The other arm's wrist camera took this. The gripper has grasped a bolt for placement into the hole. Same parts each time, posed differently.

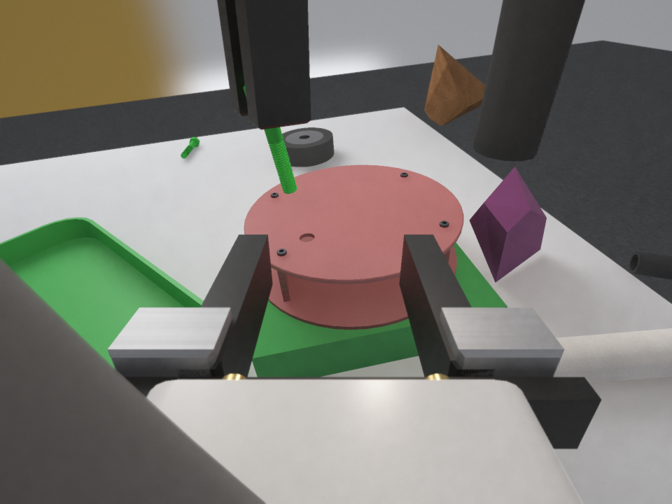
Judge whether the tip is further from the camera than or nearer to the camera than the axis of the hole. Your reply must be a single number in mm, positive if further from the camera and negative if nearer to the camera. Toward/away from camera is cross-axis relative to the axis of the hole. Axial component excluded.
1
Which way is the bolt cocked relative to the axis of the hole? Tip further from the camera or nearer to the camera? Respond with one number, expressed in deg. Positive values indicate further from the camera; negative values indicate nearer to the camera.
3.8
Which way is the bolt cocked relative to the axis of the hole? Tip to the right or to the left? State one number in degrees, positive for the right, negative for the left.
6.1

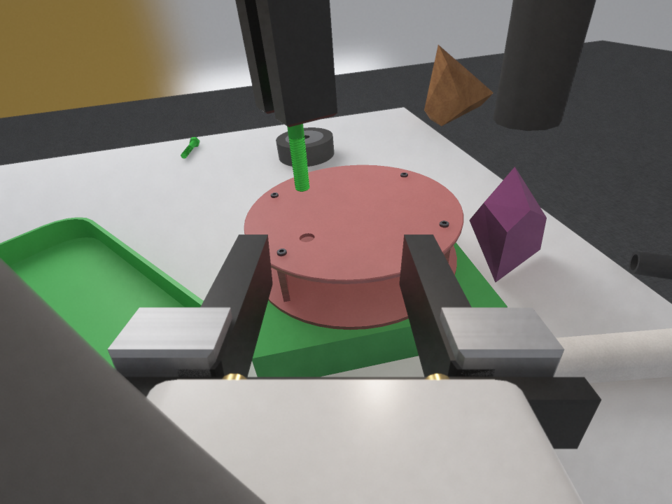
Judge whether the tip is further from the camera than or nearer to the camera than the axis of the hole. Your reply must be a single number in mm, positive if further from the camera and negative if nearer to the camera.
0
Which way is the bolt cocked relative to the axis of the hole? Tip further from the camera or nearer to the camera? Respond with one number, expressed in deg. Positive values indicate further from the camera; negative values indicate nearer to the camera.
3.6
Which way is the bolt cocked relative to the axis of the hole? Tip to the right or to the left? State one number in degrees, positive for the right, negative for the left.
-1.2

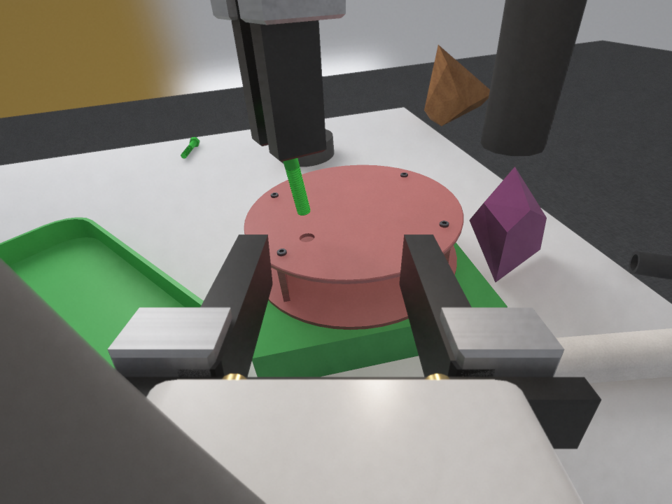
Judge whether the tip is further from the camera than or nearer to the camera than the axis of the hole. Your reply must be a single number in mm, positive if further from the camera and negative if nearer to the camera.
3
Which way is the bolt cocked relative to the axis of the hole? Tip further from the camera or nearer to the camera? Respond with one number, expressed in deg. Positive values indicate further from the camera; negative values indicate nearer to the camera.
3.2
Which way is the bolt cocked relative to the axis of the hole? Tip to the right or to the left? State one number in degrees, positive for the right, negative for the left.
5.5

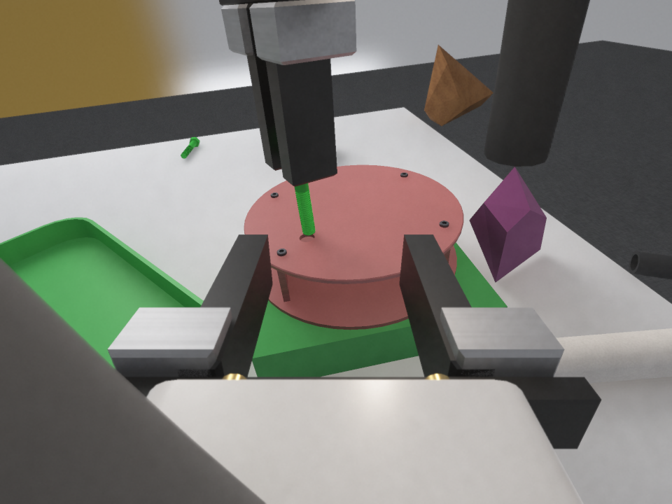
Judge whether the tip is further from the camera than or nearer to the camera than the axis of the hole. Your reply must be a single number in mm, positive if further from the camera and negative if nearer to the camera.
3
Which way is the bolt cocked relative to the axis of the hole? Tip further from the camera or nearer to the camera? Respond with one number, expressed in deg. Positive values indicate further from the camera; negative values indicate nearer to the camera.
2.2
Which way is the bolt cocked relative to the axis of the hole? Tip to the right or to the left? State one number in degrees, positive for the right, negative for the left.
1.2

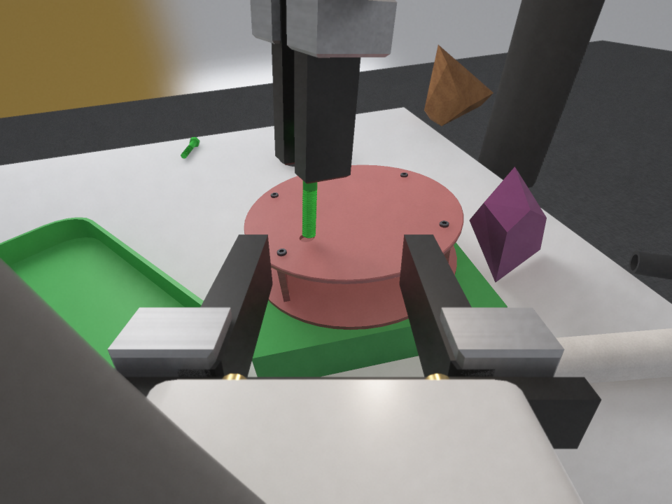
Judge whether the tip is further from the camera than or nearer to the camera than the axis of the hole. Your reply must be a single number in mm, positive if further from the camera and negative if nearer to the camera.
-3
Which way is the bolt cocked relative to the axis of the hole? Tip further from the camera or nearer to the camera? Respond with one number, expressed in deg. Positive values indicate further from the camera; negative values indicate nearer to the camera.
-1.5
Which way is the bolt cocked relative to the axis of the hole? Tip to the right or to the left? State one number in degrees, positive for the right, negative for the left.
-8.0

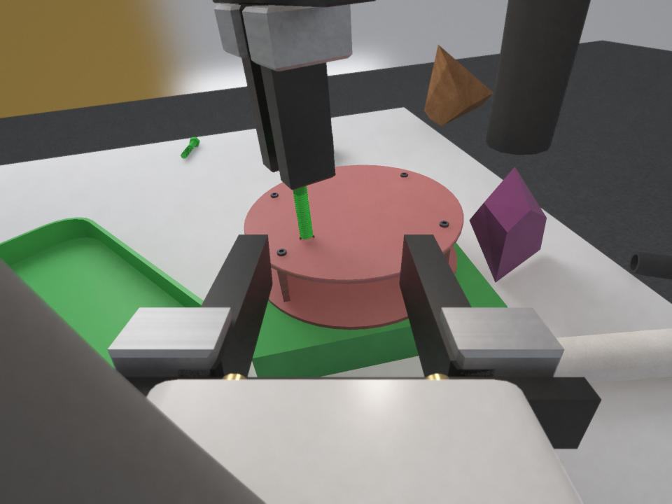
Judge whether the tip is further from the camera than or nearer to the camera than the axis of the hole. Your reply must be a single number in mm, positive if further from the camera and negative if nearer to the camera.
0
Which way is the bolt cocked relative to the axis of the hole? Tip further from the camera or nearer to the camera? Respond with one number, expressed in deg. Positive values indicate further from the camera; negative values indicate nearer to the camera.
0.0
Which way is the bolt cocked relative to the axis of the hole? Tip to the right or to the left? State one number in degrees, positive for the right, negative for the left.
0.0
